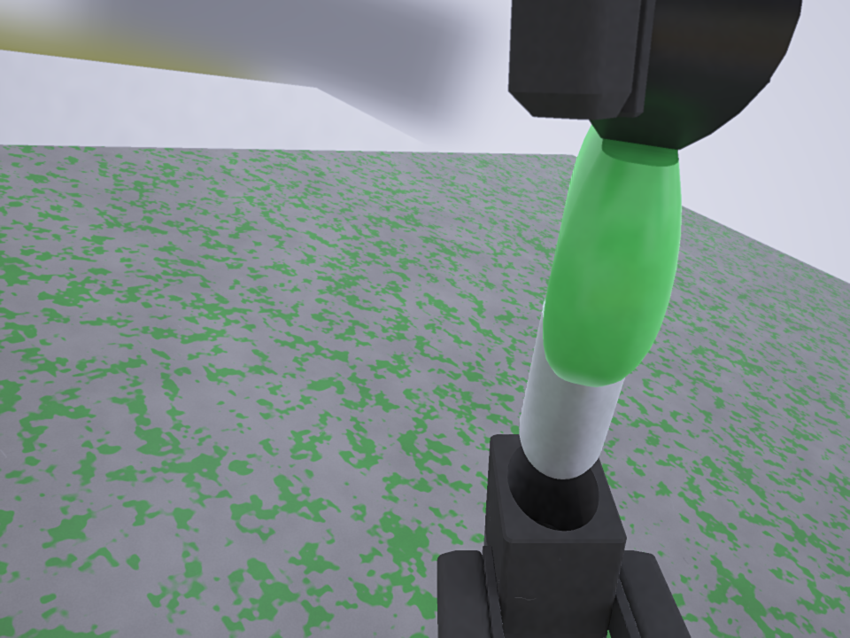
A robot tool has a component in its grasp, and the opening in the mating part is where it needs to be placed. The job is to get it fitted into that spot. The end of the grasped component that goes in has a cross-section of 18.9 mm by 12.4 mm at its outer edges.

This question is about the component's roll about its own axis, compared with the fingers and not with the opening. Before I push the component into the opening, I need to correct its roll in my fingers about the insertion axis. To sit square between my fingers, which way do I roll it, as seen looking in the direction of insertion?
Clockwise
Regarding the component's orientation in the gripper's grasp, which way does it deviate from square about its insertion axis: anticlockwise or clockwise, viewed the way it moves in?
Anticlockwise
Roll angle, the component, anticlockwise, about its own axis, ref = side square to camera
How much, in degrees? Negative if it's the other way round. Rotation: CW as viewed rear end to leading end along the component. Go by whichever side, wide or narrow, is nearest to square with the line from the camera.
5
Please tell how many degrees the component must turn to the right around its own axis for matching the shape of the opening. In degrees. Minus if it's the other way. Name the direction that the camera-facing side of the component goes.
15
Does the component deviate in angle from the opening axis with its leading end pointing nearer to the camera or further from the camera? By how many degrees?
Further, 7°
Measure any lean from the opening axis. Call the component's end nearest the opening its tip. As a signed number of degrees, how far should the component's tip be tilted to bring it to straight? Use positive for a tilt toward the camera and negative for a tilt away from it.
+7°
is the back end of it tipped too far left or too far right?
right
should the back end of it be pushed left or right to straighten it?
left
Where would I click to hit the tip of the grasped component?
(560, 432)
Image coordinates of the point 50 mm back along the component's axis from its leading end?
(648, 92)
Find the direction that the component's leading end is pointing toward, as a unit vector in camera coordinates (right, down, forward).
[-0.06, 0.80, 0.59]
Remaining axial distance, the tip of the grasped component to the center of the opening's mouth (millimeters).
9 mm
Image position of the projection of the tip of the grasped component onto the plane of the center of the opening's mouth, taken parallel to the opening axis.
(554, 481)
